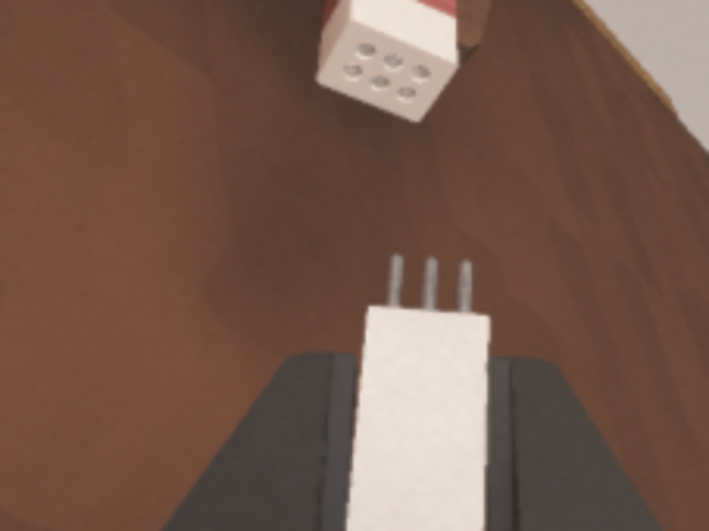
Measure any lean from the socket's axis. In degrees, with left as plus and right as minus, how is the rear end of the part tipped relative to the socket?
+2°

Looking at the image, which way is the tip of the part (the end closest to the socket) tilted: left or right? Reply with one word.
right

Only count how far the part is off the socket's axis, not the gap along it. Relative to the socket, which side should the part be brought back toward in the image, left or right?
Left

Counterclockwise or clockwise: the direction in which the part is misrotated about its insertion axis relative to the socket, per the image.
counterclockwise

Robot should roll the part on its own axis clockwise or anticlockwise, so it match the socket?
clockwise

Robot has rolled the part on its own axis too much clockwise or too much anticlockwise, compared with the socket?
anticlockwise

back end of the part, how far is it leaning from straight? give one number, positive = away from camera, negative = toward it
+4°

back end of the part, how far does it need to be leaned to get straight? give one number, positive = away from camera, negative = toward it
-4°

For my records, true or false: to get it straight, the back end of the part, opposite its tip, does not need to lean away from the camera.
True

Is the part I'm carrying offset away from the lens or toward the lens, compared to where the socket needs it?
It's offset away from the lens.

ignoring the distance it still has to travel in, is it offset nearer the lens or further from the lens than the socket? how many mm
further from the lens, 2.1 mm
